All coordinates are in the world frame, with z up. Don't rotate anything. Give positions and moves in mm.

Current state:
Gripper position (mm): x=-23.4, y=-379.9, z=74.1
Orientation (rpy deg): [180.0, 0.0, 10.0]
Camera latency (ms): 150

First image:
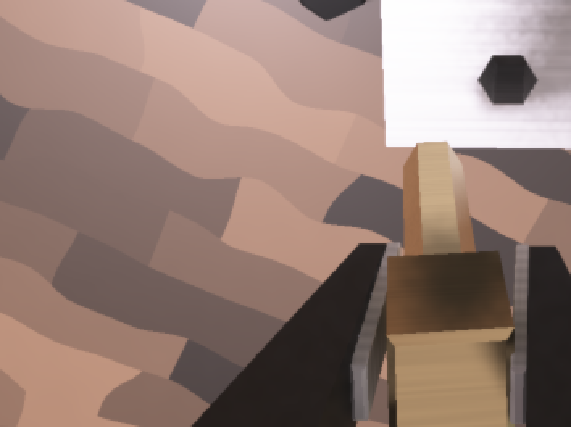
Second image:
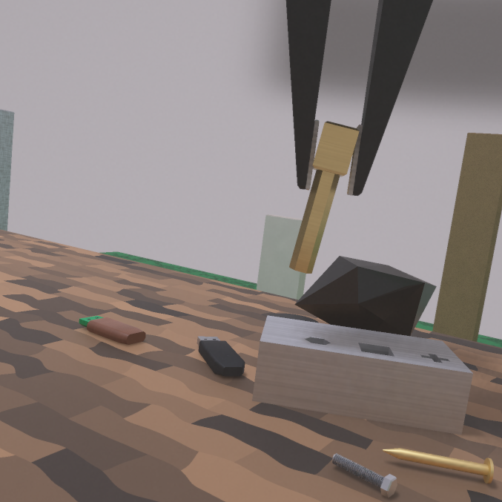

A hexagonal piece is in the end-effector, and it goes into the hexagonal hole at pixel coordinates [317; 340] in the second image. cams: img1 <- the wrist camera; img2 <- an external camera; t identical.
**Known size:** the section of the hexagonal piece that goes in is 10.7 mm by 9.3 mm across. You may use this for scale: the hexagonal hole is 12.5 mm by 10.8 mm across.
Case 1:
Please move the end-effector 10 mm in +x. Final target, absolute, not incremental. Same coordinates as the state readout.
x=-13.4, y=-379.9, z=74.1
